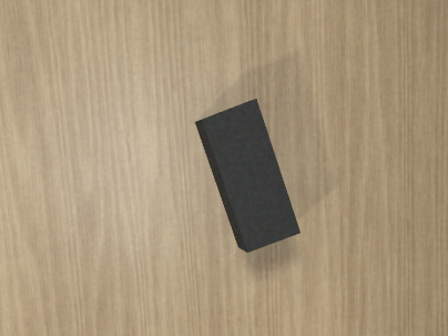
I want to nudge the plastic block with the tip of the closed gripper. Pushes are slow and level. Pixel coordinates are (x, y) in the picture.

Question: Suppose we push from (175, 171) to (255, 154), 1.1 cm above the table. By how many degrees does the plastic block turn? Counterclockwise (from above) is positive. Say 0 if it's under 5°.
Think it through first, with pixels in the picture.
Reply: In the picture, it goes mostly right.
The center of mass is at (246, 176).
The push's line passes above the center of mass.
Pushing right, above the center of mass, turns it clockwise.
Answer: -32
